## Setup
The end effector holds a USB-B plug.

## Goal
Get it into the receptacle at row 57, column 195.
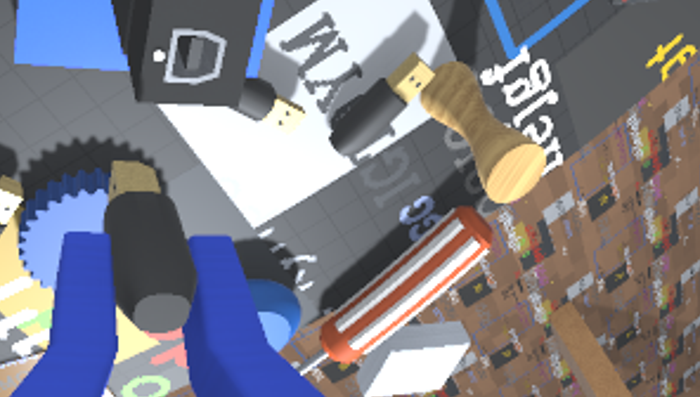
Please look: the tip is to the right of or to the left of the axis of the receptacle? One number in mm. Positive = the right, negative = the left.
-16.2
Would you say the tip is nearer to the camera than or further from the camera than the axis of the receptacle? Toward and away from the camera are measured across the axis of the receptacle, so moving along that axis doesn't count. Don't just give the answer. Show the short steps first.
Tip at (130, 181), receptacle at (195, 57)
Gap along the axis ≈ 7.7 mm
Pushed straight in, it lands at (126, 155)
Its miss has a component of 76.2 px further from the camera
Scale that way ≈ 4.68 px/mm
Offset = 76.2 / 4.68 = 16.3 mm
Answer: Further
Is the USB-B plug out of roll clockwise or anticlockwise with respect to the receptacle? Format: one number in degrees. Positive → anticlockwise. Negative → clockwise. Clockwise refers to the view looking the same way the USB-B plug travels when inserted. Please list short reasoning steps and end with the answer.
Across its tip, its midline runs from (109, 180) to (151, 181)
Matched to the receptacle, that would run from (109, 180) to (151, 181)
So it's rolled about 0°
Answer: 0
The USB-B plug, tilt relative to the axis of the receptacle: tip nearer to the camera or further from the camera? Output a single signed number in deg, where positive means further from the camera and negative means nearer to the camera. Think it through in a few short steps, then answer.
Tip at (130, 181)
30 mm back along its center line: (154, 284)
If it were straight, that would be at (150, 306)
The difference has a component of 18.9 px nearer to the camera
At about 4.66 px/mm, that's 18.9 / 4.66 = 4.1 mm
Its back end leans asin(4.1 / 30) = 8° that way, so its tip points further from the camera
Answer: 8
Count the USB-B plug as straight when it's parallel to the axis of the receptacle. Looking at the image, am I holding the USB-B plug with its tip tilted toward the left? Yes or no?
Yes
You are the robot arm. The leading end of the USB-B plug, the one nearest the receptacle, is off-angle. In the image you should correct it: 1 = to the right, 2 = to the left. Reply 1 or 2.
1
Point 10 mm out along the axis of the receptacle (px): (207, 87)
